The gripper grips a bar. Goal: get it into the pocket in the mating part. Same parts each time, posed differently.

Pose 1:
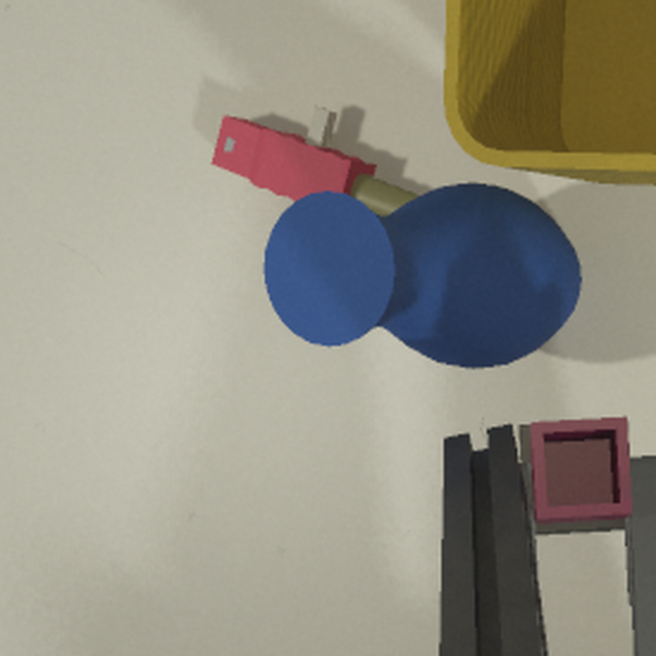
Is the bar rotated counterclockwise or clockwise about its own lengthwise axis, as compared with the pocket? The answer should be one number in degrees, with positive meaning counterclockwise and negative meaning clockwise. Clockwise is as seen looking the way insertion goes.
+9
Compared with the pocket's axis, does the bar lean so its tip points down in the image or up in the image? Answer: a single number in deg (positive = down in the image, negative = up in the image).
-17
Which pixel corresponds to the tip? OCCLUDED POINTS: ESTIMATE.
(485, 463)
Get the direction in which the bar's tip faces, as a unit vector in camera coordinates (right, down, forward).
[-0.05, -0.38, 0.93]

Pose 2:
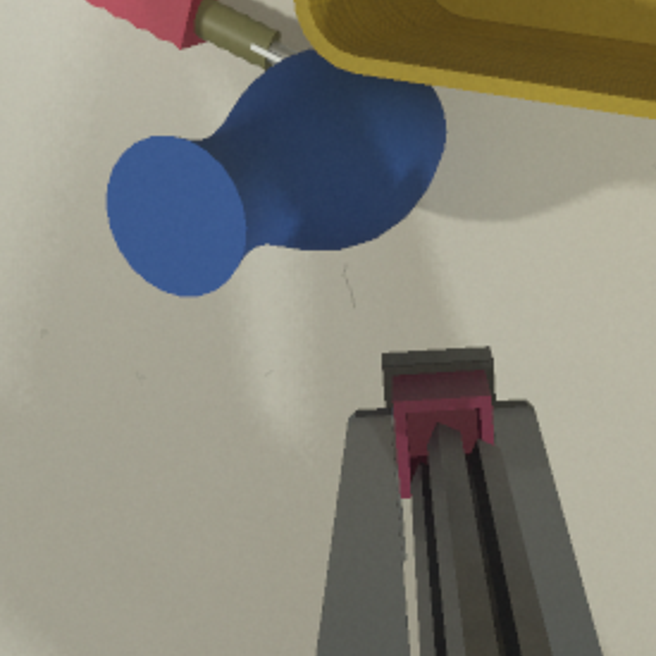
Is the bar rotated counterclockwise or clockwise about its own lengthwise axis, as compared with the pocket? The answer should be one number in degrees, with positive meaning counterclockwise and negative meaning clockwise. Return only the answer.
-27
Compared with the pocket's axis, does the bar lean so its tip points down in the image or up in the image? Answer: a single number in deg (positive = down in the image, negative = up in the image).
0
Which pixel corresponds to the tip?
(455, 466)
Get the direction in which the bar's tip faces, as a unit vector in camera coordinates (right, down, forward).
[-0.08, -0.37, 0.92]

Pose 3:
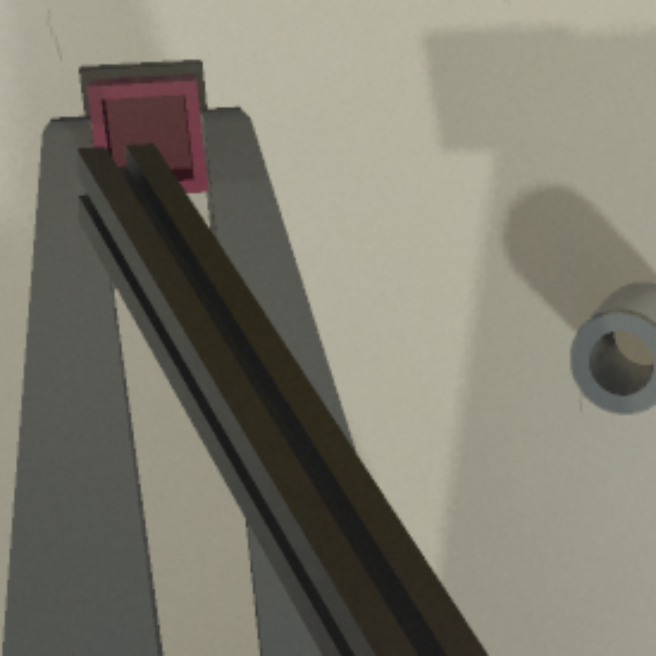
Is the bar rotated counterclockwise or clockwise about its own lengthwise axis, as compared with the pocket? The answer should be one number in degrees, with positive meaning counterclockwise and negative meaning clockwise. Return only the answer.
-3
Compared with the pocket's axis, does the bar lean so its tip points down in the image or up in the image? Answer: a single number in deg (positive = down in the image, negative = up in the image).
-20
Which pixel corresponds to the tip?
(116, 182)
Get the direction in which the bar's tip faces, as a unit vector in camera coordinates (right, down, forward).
[-0.41, -0.63, 0.66]

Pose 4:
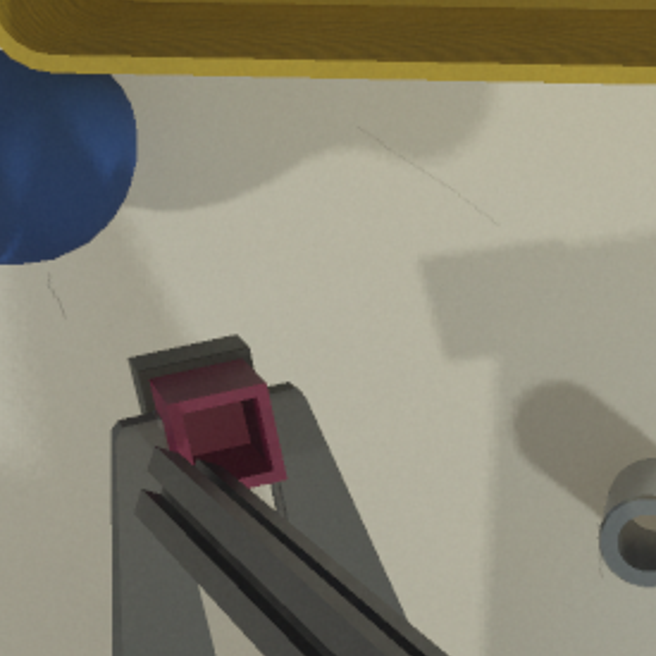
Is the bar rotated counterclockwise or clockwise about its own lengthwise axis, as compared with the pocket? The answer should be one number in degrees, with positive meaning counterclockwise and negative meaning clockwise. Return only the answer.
-31
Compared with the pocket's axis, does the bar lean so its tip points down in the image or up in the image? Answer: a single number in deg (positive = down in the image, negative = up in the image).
0
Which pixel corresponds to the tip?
(177, 489)
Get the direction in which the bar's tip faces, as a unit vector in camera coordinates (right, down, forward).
[-0.38, -0.34, 0.86]

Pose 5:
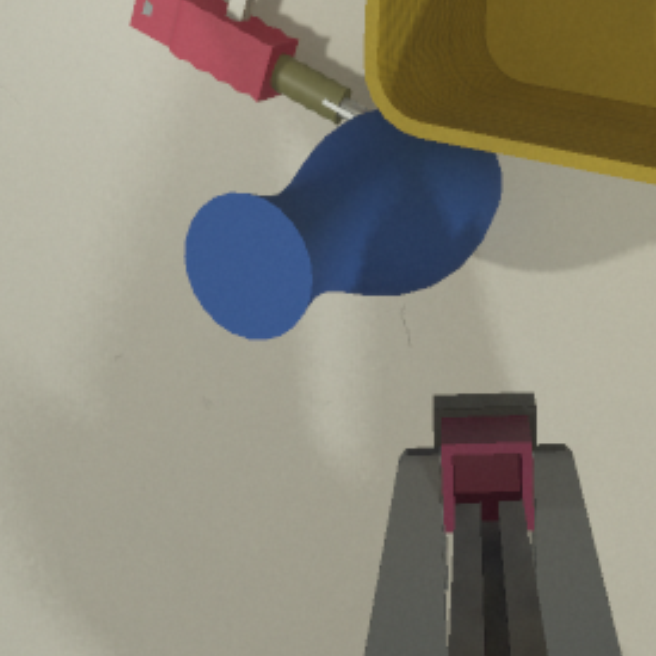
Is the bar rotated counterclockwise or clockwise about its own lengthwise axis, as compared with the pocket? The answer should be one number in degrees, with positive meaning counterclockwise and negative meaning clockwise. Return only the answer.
+2
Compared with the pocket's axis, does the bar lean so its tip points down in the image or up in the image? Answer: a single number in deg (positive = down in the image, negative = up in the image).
+5
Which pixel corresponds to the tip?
(491, 535)
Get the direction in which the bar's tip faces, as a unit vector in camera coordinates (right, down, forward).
[-0.04, -0.29, 0.96]

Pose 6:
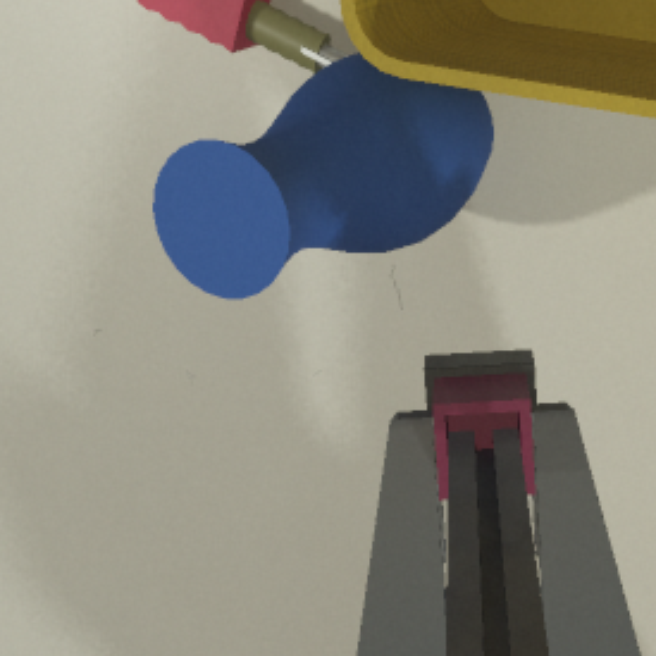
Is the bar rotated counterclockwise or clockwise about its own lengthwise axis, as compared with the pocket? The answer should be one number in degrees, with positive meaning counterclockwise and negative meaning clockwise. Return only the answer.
0
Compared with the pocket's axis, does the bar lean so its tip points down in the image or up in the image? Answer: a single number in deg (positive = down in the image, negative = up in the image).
0
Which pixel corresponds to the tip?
(485, 463)
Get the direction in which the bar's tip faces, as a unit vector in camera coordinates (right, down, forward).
[-0.05, -0.38, 0.93]

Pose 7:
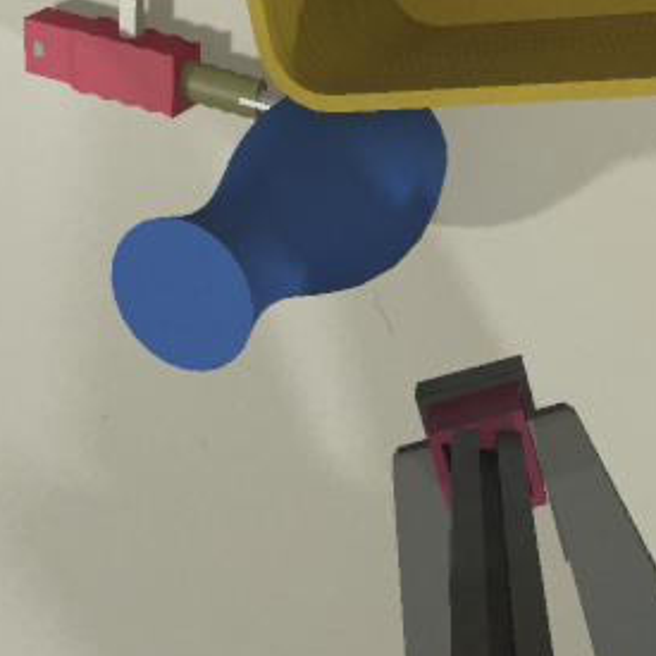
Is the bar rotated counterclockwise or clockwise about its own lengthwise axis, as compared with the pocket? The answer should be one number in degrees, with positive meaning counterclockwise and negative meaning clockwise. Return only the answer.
-18
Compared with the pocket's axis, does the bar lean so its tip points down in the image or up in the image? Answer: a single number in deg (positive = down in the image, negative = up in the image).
+1
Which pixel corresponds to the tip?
(485, 463)
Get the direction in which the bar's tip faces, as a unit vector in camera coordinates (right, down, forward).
[-0.05, -0.38, 0.93]

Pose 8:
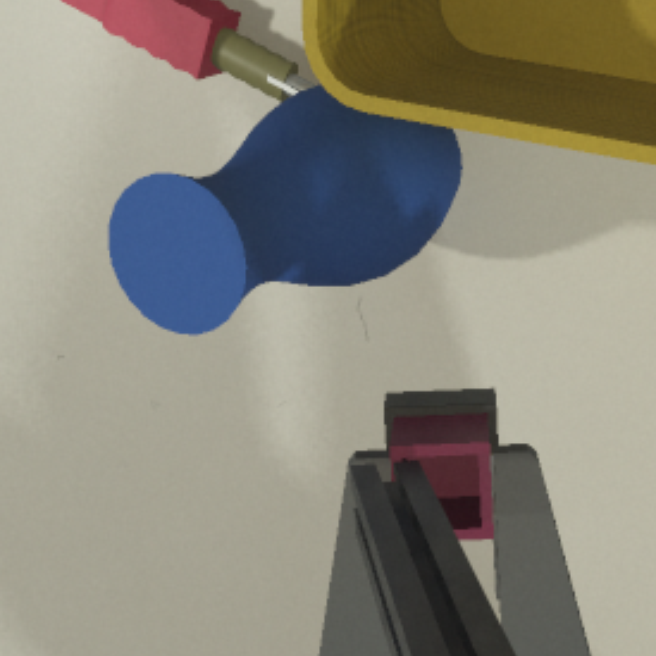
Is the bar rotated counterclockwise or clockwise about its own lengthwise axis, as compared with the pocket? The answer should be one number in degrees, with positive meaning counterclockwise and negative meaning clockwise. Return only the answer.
+1
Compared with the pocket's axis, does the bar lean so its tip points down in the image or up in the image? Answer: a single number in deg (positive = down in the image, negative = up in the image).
+2
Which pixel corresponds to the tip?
(387, 497)
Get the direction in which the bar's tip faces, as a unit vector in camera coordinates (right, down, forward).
[-0.16, -0.34, 0.93]
